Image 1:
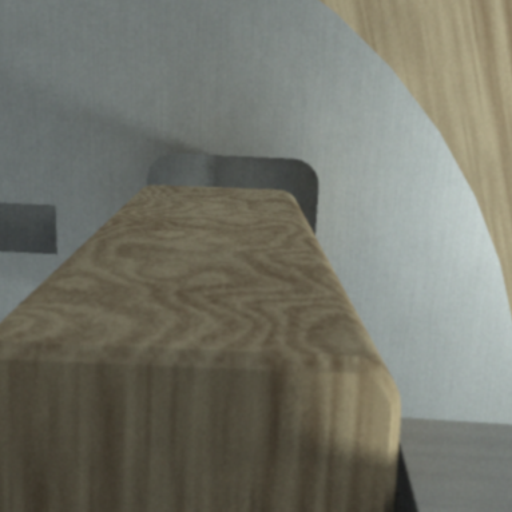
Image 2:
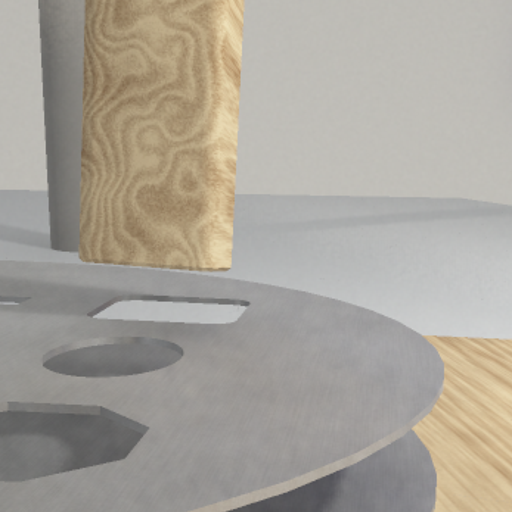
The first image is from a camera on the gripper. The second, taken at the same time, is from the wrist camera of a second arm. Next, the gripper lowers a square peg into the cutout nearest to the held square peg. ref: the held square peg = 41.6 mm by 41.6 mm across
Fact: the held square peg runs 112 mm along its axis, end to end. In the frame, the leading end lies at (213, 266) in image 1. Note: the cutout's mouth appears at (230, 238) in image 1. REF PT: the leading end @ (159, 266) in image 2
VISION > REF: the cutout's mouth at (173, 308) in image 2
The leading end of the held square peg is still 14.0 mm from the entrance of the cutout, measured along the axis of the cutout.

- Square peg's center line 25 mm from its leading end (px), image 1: (209, 294)
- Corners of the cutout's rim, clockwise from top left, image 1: (147, 152), (321, 159), (309, 319), (146, 311)
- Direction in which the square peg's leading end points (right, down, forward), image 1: [0.01, -0.14, 0.99]
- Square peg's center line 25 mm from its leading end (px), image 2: (162, 187)
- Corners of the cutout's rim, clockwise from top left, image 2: (80, 317), (120, 293), (253, 300), (232, 324)
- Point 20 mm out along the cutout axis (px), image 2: (172, 247)
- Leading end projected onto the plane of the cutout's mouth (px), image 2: (160, 309)
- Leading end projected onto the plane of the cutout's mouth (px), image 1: (217, 247)
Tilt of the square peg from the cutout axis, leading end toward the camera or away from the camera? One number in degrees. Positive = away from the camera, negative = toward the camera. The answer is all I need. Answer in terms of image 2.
-7
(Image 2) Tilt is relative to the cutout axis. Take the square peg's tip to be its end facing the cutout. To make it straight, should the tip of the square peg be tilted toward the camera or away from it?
The tip should be tilted 7° away from the camera.
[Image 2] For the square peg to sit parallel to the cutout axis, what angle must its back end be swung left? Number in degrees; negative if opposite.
+3
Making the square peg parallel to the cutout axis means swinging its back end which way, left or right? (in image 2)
Left
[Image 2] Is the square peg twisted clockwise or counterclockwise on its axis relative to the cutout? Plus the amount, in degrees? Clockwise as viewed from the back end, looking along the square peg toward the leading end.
0°
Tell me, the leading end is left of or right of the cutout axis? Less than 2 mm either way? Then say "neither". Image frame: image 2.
Left
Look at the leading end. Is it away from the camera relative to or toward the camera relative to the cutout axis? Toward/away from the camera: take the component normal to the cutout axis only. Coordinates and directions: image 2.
Toward
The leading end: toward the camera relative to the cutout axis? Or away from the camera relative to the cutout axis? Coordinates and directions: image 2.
Toward
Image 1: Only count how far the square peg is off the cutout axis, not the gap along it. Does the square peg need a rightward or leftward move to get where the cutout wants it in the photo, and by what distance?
Rightward, 3 mm
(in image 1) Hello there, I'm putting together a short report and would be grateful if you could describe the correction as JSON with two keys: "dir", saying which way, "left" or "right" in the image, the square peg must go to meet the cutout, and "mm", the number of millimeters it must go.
{"dir": "right", "mm": 3}
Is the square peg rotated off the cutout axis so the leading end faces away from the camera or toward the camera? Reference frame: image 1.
Away
